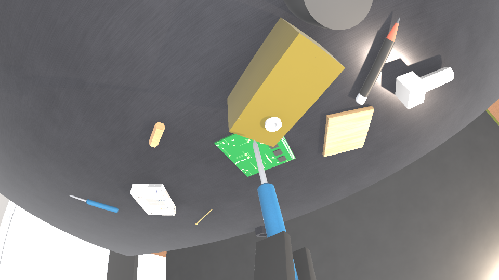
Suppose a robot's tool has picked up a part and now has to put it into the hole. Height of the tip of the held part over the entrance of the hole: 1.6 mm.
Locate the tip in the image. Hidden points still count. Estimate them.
[254, 140]
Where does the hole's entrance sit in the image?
[273, 125]
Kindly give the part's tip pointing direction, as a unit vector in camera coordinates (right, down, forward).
[-0.14, -0.66, 0.73]
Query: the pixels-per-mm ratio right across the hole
1.5
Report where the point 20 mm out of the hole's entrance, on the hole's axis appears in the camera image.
[279, 147]
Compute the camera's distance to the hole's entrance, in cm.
13.9 cm
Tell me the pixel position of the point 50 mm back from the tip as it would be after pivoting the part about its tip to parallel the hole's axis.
[265, 204]
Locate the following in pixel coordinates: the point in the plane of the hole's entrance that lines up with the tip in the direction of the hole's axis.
[253, 138]
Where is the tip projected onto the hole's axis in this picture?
[274, 127]
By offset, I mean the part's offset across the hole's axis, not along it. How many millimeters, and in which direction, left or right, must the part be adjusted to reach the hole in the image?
15.5 mm, right
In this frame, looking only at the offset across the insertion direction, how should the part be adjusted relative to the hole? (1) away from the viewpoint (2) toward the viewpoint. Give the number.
2
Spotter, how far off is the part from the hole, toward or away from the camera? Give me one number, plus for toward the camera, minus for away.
-8.0 mm
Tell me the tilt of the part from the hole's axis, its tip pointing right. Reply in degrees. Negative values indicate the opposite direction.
-3
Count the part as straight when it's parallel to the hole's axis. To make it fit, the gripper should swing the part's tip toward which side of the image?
Right
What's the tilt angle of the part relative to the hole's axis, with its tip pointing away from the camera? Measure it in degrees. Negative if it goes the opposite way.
+4
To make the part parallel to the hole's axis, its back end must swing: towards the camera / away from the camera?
Away
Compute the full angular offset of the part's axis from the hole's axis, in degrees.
5°
